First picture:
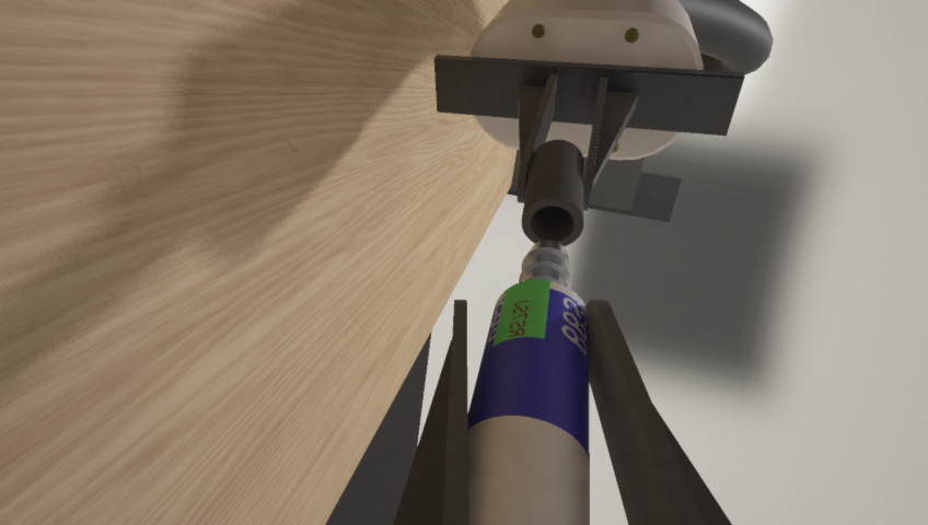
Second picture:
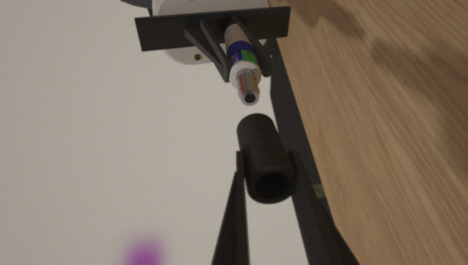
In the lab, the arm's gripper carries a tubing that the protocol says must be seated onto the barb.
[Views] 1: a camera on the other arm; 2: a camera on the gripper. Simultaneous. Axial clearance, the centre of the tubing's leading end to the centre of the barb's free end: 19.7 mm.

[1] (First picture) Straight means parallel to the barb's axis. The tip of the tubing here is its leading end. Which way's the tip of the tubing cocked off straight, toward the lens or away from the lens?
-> Away
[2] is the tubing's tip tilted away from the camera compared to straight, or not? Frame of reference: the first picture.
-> yes
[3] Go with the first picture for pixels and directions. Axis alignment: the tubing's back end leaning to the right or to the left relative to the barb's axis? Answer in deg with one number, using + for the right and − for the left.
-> -1
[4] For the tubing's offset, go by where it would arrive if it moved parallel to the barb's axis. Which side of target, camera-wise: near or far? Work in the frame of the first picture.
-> Far.
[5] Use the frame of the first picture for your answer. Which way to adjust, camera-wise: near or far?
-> Near.
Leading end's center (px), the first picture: (552, 224)
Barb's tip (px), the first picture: (548, 256)
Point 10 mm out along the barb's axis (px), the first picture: (550, 233)
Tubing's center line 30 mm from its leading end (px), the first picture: (556, 166)
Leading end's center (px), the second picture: (255, 129)
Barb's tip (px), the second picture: (250, 98)
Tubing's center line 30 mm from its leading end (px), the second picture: (271, 181)
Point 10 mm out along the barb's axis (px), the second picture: (252, 110)
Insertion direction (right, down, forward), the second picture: [-0.07, -0.62, 0.78]
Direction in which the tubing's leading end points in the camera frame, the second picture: [-0.09, -0.53, 0.84]
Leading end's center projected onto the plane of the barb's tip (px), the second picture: (249, 103)
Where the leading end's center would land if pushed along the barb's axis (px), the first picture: (546, 266)
